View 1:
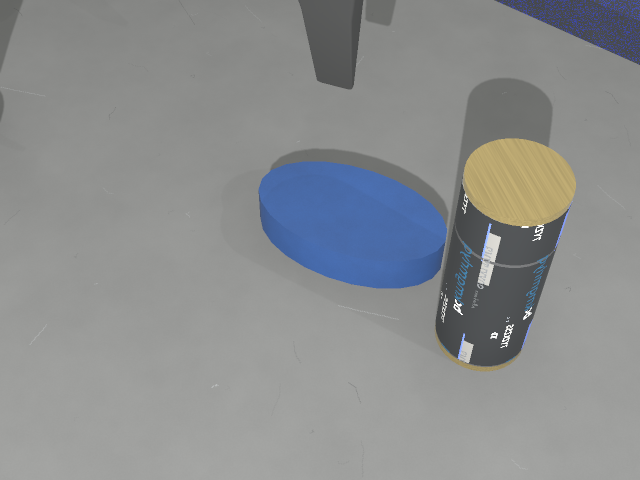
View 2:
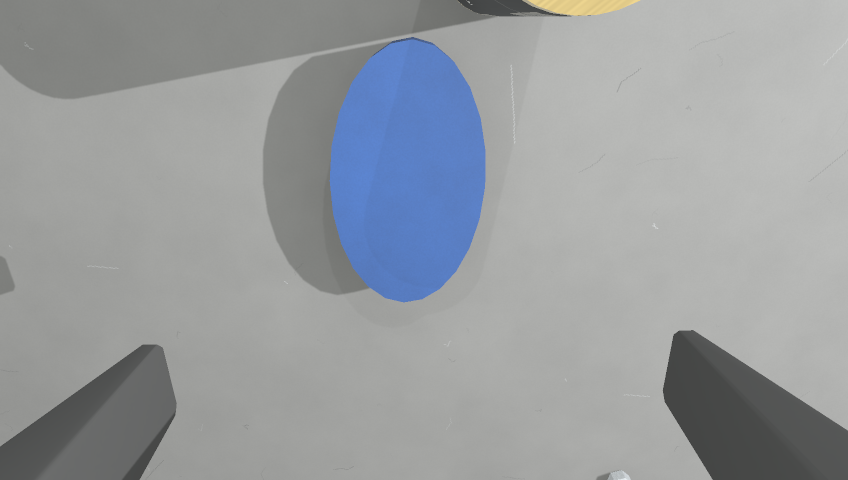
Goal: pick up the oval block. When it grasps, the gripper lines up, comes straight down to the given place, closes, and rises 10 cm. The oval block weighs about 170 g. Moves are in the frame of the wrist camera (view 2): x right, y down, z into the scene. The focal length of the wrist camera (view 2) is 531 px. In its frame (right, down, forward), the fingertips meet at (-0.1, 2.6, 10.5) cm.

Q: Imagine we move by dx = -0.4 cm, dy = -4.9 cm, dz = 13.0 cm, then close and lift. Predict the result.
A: The fingers miss it, and close on air.

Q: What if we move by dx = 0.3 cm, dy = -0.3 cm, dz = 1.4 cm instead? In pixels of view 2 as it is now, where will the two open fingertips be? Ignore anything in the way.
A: (213, 345) and (651, 333)

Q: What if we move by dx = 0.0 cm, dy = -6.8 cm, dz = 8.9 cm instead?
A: (287, 126) and (555, 120)

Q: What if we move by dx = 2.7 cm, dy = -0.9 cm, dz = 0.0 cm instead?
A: (308, 328) and (804, 315)

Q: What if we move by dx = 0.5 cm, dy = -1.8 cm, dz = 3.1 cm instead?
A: (246, 274) and (631, 264)

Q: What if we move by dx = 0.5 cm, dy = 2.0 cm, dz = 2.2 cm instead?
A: (236, 438) and (648, 426)

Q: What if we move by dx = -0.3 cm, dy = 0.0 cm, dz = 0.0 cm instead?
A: (156, 376) and (654, 362)
